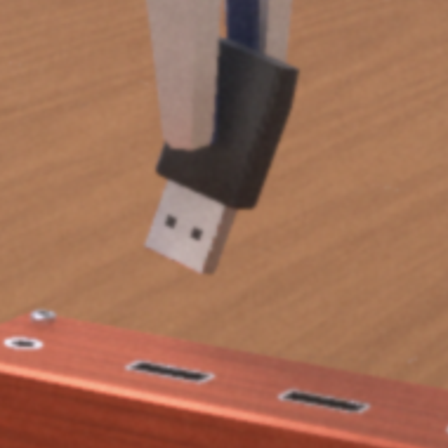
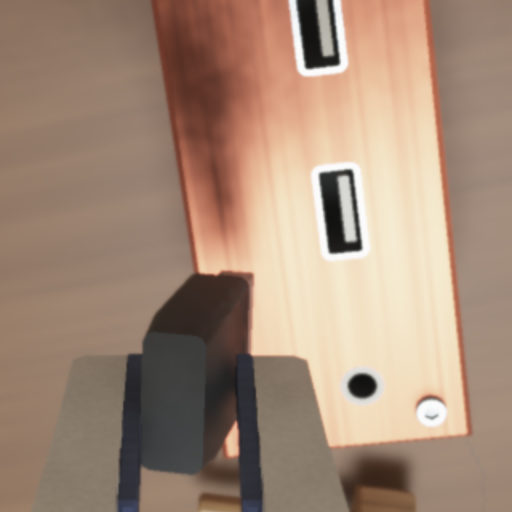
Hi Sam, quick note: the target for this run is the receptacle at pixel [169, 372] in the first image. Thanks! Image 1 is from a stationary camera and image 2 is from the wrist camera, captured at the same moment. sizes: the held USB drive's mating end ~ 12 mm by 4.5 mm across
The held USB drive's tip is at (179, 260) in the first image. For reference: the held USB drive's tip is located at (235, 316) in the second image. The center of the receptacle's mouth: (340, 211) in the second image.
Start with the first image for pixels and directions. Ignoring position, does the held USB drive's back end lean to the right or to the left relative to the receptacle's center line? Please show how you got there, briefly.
Leading end at (179, 260)
30 mm back along its center line: (241, 85)
If it were straight, that would be at (194, 76)
The difference has a component of 47.9 px to the right
At about 6.25 px/mm, that's 47.9 / 6.25 = 7.7 mm
Its back end leans asin(7.7 / 30) = 15° that way, so its leading end points to the left
Answer: Right

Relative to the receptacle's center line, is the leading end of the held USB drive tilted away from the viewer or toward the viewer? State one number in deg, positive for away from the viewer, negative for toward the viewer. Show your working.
If it were straight, the held USB drive would be seen about 77° from end-on
It's seen about 79° from end-on
Its back end leans 79 - 77 = 2° away from the viewer, so its leading end points toward the viewer
Answer: -2

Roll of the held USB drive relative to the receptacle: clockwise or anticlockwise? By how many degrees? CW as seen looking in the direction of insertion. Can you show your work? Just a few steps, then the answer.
Across its leading end, its midline runs from (150, 247) to (208, 274)
Matched to the receptacle, that would run from (148, 247) to (210, 274)
So it's rolled about 8° clockwise
Answer: 8° clockwise

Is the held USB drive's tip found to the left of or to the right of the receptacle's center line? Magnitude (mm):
0.1 mm right

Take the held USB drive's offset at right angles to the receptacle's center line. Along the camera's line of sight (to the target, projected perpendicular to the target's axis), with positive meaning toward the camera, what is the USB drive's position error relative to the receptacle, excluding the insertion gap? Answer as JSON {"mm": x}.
{"mm": -16.2}

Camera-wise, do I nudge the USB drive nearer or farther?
nearer
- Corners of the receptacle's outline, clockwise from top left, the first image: (127, 368), (141, 362), (211, 375), (198, 382)
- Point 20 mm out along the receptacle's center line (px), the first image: (179, 249)
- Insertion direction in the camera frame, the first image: [-0.05, 0.93, 0.37]
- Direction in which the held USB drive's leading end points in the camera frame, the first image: [-0.31, 0.89, 0.35]
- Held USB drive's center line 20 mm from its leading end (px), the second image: (203, 361)
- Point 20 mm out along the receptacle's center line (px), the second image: (346, 276)
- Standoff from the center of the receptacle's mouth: 14.5 mm
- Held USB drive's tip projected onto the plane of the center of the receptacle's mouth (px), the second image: (239, 267)
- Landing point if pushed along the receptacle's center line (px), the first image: (172, 346)

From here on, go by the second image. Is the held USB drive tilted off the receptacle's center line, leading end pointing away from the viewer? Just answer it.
Yes

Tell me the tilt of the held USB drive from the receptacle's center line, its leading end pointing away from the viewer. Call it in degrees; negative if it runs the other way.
12
